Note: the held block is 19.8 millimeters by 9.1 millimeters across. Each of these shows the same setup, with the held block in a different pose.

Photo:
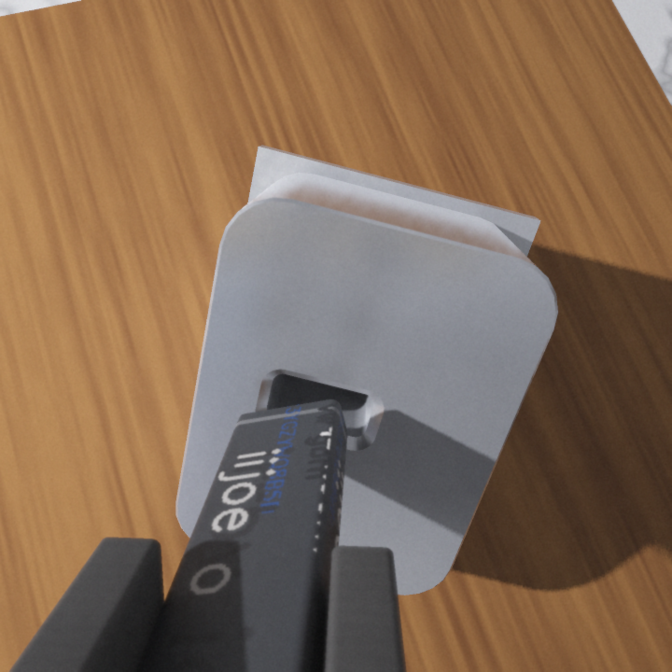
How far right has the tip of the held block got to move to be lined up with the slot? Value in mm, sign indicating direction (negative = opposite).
4.3

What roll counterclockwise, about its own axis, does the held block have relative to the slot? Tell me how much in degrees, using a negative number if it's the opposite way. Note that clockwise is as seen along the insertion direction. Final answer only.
26.6

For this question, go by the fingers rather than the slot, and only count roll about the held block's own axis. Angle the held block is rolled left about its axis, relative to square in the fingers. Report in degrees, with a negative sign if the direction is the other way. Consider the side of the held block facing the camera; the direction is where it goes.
13.9

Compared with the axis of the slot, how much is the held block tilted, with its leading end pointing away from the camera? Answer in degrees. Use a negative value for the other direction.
-2.0
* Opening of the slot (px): (319, 411)
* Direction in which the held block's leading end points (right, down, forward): [0.06, -0.41, 0.91]

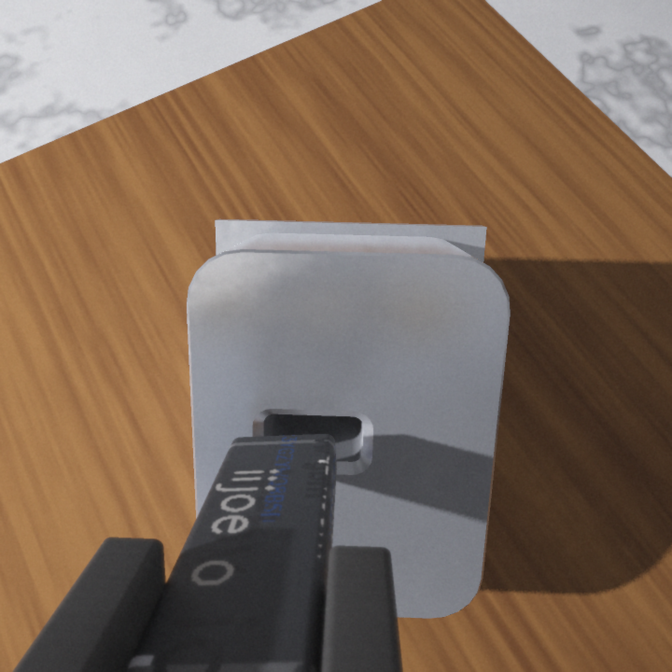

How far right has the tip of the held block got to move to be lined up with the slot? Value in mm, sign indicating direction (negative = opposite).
4.9

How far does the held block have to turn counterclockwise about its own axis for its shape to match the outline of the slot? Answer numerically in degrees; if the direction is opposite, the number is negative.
-4.4

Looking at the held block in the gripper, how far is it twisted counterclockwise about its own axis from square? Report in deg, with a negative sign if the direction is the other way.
4.4

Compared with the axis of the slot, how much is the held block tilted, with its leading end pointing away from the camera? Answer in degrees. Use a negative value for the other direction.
0.0
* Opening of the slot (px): (312, 442)
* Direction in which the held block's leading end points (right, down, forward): [0.03, -0.26, 0.97]
